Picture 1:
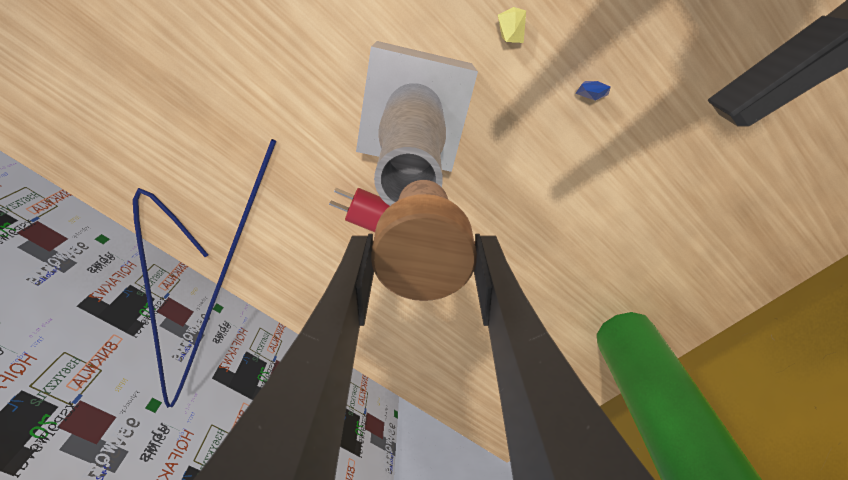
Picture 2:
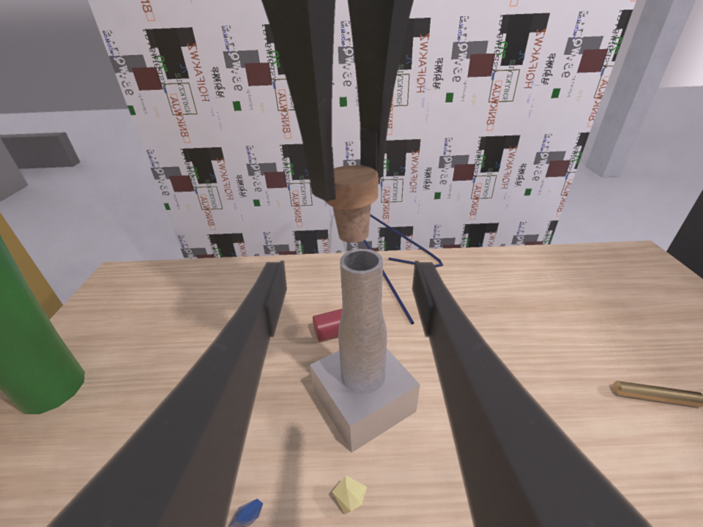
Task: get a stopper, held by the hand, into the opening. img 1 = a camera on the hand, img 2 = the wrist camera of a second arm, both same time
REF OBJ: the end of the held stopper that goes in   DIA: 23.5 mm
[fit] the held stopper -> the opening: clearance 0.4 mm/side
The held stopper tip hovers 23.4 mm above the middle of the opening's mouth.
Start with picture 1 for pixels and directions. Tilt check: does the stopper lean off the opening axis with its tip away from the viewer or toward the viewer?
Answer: Toward
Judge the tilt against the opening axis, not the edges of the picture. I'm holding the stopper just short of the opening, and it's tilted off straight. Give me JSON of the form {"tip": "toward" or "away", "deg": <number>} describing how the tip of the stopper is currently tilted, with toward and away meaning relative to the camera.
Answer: {"tip": "toward", "deg": 2}
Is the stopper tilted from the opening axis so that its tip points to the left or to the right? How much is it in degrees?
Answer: 0°
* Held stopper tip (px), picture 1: (423, 202)
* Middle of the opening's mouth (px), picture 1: (408, 180)
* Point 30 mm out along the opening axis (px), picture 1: (405, 209)
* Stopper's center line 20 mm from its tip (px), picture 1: (423, 228)
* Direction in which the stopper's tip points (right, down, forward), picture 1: [-0.01, -0.52, 0.85]
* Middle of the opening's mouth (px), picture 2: (361, 260)
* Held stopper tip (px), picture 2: (353, 235)
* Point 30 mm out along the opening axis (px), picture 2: (360, 222)
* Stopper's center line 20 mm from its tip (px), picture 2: (351, 206)
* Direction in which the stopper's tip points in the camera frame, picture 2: [0.06, 0.82, 0.57]
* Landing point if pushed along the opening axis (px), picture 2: (354, 264)
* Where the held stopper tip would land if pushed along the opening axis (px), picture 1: (423, 180)
